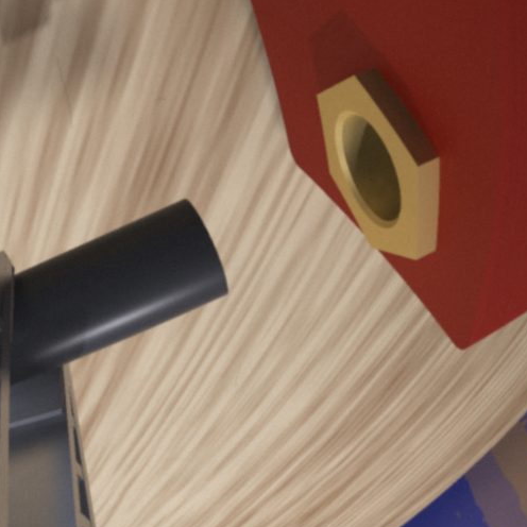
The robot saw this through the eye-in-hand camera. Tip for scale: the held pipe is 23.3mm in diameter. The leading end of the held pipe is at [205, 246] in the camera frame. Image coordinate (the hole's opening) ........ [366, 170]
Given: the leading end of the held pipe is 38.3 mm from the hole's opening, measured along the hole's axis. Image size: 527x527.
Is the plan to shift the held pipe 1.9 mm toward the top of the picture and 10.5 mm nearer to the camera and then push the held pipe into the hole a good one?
No. Swing the held pipe's rear end 2° toward the top of the picture and 4° further from the camera, pivoting on its tip. Then make that move, and slide it straight in.

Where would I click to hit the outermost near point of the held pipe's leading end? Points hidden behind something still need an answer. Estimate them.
[214, 243]

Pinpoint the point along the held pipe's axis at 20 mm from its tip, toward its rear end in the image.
[123, 283]

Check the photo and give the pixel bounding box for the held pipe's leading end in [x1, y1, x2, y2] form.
[183, 198, 228, 294]

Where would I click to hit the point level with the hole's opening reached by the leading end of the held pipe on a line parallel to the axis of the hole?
[352, 185]
